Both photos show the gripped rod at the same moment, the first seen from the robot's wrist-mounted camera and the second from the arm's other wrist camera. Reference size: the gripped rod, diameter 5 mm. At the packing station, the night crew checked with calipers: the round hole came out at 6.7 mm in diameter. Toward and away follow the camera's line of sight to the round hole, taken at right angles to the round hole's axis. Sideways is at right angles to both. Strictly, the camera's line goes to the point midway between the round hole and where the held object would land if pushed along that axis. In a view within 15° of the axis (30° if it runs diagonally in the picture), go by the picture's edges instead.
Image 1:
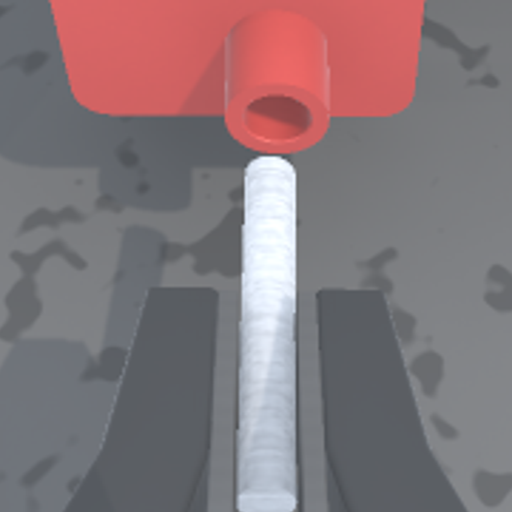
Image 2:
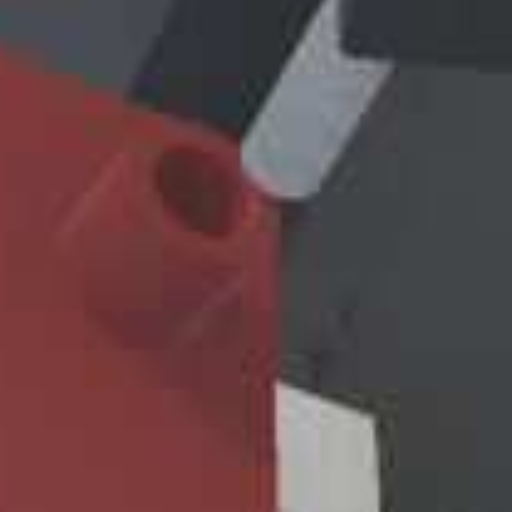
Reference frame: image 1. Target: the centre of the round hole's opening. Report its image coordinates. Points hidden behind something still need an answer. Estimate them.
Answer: [277, 119]

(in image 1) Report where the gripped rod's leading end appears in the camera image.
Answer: [270, 175]

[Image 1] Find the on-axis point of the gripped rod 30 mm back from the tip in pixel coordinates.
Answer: [267, 414]

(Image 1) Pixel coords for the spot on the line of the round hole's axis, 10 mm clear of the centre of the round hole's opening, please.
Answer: [277, 201]

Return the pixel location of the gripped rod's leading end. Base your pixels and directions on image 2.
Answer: [280, 164]

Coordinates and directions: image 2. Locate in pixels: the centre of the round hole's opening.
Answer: [204, 190]

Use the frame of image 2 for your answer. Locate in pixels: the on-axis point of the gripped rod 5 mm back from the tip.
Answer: [312, 110]

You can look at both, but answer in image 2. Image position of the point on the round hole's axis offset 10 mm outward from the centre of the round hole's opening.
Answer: [290, 92]

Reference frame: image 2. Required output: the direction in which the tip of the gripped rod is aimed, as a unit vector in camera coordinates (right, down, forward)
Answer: [-0.24, 0.69, 0.68]

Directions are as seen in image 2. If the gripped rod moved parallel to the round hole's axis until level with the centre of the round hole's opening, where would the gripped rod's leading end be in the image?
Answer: [237, 213]

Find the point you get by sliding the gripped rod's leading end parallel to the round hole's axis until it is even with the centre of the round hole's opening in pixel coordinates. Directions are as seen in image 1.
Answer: [270, 134]

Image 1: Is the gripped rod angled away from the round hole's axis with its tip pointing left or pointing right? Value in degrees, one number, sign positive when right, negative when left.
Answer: 1

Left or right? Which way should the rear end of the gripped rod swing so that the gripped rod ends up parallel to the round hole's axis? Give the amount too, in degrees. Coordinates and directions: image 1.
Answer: Right, 1°

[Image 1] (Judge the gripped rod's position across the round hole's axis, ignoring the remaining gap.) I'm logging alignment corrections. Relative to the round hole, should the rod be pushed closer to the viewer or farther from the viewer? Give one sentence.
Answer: It should be pushed closer to the viewer.

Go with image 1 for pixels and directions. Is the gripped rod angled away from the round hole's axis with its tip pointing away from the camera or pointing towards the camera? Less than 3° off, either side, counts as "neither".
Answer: Away

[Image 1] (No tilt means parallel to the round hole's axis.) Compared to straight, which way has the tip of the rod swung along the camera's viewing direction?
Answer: Away from the camera
